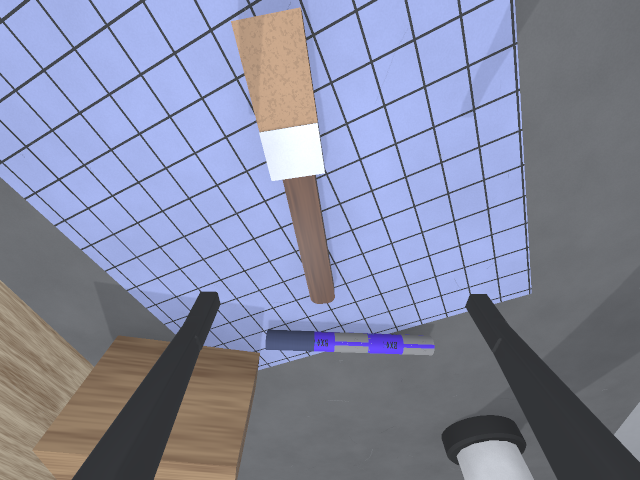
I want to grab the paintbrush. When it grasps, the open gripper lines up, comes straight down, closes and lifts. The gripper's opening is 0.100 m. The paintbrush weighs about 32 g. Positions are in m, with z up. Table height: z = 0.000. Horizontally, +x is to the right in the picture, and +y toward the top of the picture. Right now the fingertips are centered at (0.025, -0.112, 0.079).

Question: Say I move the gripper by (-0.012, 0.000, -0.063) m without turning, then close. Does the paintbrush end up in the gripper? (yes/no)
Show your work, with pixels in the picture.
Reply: Open fingertips: (231, 222) and (399, 224)
Their height above the table: 0.016 m
Way in: clear.
Between the pads: nothing. They close 0.004 m short of it.
Answer: no

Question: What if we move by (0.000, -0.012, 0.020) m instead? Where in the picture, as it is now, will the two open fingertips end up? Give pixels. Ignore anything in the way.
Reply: (209, 359) and (481, 361)

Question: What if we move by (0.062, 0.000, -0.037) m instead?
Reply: (361, 246) and (554, 248)

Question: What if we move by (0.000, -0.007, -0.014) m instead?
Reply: (231, 286) and (448, 288)
